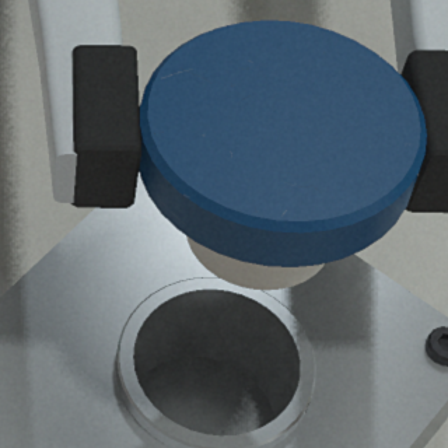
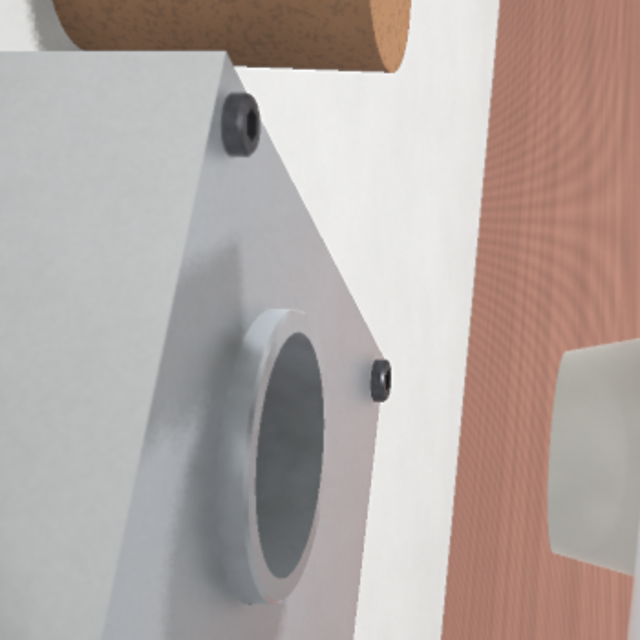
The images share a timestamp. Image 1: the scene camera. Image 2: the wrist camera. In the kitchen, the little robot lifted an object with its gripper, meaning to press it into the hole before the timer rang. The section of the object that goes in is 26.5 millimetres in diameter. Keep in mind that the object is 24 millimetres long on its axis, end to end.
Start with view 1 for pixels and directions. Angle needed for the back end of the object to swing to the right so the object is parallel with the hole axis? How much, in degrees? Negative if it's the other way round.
2
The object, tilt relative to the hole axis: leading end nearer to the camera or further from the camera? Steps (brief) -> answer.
If it were straight, the object would be seen about 36° from end-on
It's seen about 39° from end-on
Its back end leans 39 - 36 = 3° further from the camera, so its leading end points nearer to the camera
So: Nearer
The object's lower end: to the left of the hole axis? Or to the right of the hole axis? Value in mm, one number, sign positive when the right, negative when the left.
1.0
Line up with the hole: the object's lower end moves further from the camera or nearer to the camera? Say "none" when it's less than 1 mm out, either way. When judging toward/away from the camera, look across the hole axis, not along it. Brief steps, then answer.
View 1: leading end at (259, 230), hole at (216, 360)
View 2: leading end at (560, 450), hole at (293, 452)
Let g be the gap along the axis, d the offset away from view 1's camera, and s the offset to the right in view 1
s ≈ 1.0 mm
In view 1 it looks 19.7 mm out along the axis: 0.5 g + 0.87 d = 19.7
In view 2 it looks 28.2 mm out along the axis: 0.96 g - 0.26 d - 0.04 s = 28.2
Solving: g = 30.8 mm, d = 5.0 mm
So: Nearer
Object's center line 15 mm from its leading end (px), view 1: (273, 162)
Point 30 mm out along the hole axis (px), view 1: (244, 258)
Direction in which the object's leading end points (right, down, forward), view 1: [0.01, 0.58, 0.81]
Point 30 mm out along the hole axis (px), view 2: (557, 452)
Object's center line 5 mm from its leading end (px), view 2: (606, 452)
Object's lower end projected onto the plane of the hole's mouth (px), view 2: (280, 450)
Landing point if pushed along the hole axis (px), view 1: (229, 336)
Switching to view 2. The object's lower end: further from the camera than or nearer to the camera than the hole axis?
Nearer
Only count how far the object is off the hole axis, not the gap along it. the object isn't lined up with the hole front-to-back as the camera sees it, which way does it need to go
back, away from the camera
